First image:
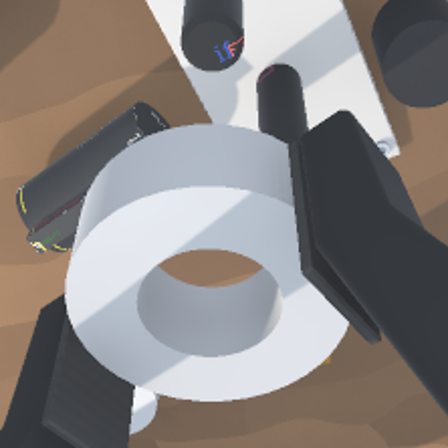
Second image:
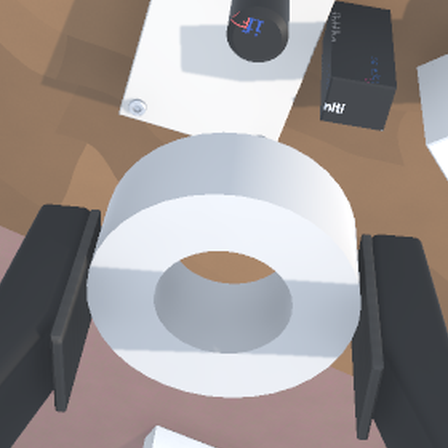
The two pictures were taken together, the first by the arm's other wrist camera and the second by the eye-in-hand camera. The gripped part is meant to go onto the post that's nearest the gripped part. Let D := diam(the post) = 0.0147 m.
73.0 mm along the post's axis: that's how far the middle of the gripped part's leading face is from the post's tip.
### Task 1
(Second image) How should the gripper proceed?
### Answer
It's lined up and straight, so push it straight on.

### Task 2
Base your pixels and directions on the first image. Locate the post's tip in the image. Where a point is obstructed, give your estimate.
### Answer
[212, 45]

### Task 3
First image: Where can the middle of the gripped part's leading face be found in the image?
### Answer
[211, 237]

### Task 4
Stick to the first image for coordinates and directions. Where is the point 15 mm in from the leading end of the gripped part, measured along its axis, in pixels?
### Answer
[209, 300]

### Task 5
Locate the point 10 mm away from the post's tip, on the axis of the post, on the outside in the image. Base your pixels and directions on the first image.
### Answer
[211, 65]

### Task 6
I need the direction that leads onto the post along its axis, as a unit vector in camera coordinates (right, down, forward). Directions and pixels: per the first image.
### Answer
[0.01, -0.64, 0.76]

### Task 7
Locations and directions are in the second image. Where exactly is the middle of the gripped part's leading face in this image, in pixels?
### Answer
[230, 236]

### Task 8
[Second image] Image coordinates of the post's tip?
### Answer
[257, 38]

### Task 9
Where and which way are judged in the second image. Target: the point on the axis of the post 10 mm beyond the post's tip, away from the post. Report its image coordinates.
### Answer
[255, 58]

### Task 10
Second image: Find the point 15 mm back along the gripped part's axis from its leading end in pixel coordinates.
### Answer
[223, 299]

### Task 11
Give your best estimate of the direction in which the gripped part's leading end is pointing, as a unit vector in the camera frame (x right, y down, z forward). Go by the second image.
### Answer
[0.06, -0.55, 0.83]

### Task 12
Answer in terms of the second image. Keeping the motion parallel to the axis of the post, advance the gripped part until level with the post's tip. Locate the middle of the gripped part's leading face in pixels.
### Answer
[252, 37]

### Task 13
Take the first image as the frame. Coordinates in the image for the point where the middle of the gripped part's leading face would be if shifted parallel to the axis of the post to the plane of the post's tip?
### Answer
[216, 42]
